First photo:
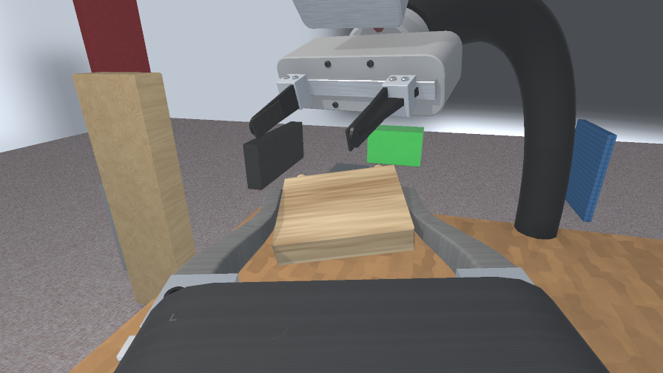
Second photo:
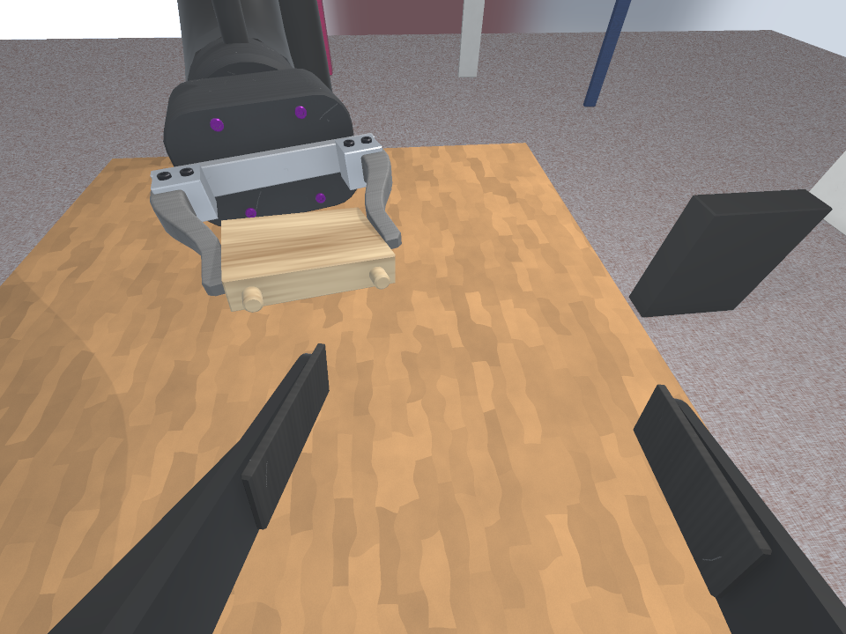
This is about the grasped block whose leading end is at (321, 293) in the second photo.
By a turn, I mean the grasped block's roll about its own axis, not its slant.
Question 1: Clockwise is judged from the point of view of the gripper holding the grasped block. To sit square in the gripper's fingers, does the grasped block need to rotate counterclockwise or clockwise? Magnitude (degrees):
7° clockwise
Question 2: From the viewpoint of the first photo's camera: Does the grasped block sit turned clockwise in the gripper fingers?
no
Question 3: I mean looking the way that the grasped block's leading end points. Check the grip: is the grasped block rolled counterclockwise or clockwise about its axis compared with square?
counterclockwise
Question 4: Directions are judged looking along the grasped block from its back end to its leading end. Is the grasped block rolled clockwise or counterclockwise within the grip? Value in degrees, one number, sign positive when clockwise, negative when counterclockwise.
-7
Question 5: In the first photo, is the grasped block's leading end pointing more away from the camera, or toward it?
away
